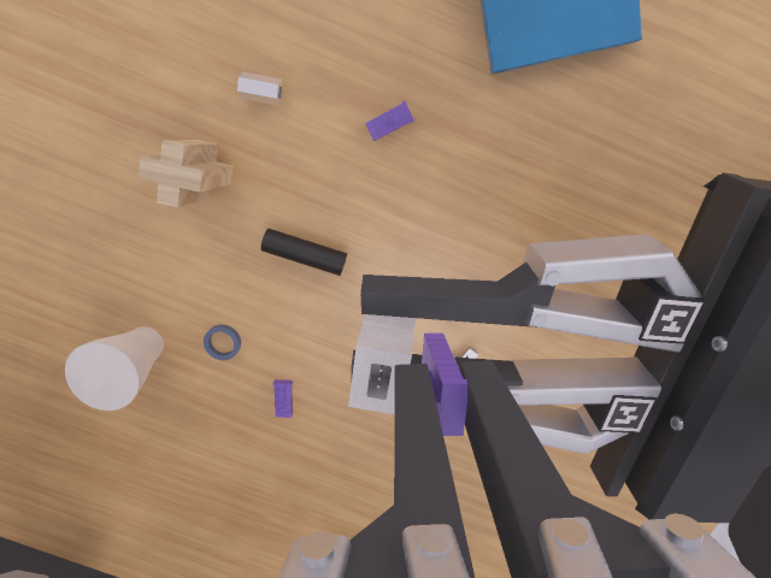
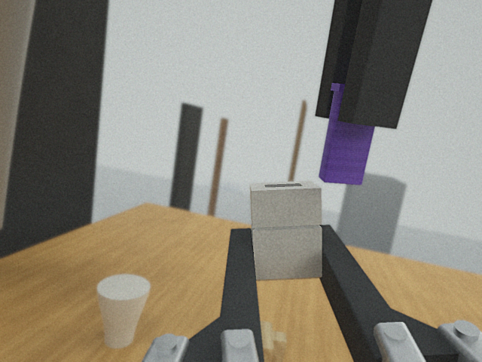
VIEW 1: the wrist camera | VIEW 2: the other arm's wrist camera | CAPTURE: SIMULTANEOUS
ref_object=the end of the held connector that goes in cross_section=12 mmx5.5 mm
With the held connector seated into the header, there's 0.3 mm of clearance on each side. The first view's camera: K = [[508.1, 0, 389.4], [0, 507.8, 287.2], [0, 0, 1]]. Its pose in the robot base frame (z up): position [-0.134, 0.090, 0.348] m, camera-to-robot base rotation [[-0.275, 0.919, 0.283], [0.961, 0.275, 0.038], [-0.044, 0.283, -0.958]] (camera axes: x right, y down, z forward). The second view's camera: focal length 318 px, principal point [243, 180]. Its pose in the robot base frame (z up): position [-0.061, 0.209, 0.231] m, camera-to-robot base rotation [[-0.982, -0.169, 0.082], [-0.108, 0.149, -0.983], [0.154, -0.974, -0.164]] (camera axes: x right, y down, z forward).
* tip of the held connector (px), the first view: [432, 352]
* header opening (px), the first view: [378, 381]
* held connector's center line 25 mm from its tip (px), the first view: [450, 403]
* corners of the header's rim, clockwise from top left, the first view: [371, 362], [392, 366], [386, 400], [366, 396]
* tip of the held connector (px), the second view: [339, 181]
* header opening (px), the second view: [283, 185]
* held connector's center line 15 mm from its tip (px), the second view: [349, 131]
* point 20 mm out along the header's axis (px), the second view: [281, 126]
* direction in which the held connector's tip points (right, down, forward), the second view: [-0.10, 0.95, 0.31]
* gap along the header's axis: 2.7 mm
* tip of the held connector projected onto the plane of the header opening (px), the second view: [339, 190]
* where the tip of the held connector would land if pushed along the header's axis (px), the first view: [432, 346]

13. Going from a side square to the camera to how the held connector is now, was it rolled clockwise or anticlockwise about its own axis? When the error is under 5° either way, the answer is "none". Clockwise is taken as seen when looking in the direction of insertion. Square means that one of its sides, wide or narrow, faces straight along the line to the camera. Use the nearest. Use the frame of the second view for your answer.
anticlockwise

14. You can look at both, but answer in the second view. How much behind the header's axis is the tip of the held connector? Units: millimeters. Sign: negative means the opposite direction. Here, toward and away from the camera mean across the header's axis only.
-9.5

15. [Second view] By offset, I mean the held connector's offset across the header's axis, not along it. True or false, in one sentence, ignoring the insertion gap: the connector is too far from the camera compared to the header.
False, it is not too far from the camera.

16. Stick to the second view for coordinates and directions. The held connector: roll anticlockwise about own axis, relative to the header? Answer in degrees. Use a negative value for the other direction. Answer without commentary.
5

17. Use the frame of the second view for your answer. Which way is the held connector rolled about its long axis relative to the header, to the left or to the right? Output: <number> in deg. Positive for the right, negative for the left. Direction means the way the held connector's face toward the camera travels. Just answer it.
5

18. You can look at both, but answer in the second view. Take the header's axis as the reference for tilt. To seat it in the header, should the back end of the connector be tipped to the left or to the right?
left

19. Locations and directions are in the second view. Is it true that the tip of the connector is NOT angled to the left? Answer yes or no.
no

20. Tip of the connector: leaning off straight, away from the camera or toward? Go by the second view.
Away

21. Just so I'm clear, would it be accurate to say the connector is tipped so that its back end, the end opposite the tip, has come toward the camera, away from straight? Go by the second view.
Yes

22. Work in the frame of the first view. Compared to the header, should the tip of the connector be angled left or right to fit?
Right.

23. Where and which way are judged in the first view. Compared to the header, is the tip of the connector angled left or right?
Left.
